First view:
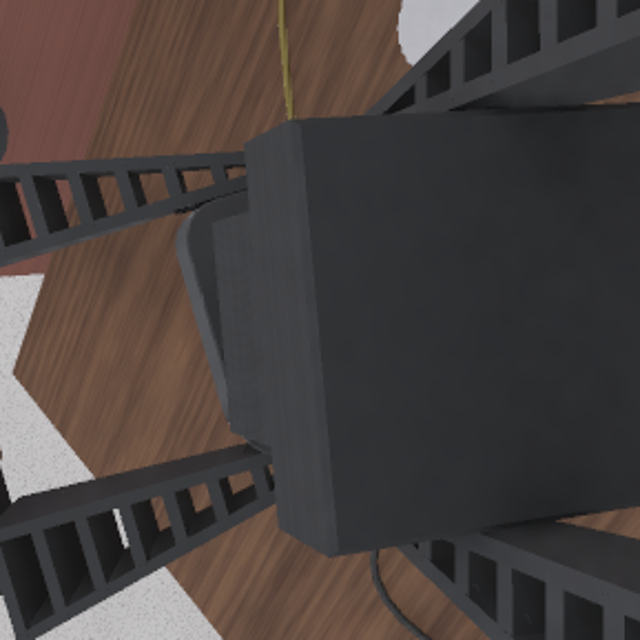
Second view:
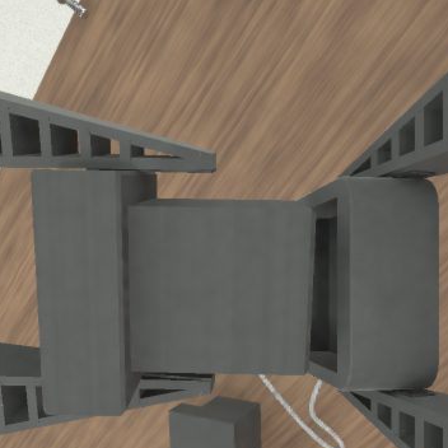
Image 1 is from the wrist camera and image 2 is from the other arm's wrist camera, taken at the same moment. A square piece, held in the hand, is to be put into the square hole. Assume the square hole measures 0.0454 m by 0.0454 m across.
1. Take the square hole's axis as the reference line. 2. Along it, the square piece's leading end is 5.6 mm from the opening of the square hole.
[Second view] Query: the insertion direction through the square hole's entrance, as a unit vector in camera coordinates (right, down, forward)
[0.99, 0.00, 0.15]

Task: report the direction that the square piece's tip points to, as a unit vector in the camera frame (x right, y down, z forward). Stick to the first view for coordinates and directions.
[-0.23, 0.01, 0.97]

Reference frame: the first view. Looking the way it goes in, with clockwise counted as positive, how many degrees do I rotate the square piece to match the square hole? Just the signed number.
-11

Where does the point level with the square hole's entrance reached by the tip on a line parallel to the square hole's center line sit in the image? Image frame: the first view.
[309, 316]

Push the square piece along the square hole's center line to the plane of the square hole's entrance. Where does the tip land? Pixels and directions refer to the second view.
[322, 278]

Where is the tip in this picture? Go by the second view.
[303, 278]

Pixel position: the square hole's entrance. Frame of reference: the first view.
[358, 293]

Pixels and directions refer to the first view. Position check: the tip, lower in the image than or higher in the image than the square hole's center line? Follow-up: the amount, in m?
lower, 0.005 m

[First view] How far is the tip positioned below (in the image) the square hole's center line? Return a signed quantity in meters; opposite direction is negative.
0.005

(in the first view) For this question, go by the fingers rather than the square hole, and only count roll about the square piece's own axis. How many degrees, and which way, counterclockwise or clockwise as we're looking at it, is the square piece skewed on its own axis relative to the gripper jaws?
5 degrees counterclockwise

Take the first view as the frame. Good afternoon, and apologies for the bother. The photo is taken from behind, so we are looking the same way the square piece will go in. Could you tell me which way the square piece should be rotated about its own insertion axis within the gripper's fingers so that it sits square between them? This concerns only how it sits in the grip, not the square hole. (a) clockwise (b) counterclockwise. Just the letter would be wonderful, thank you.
a

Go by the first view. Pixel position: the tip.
[315, 317]

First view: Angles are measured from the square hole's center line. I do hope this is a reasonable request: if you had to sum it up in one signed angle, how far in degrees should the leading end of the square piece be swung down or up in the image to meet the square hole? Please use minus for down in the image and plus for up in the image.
+2°

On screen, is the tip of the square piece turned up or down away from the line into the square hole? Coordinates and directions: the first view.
down

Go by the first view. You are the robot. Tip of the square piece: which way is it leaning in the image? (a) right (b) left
b

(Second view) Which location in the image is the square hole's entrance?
[310, 284]

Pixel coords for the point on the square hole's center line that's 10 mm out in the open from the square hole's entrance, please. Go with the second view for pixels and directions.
[277, 284]

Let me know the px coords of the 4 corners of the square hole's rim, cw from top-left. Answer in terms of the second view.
[290, 217], [337, 196], [337, 373], [290, 351]

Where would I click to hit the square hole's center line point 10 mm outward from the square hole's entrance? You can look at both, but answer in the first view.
[372, 293]
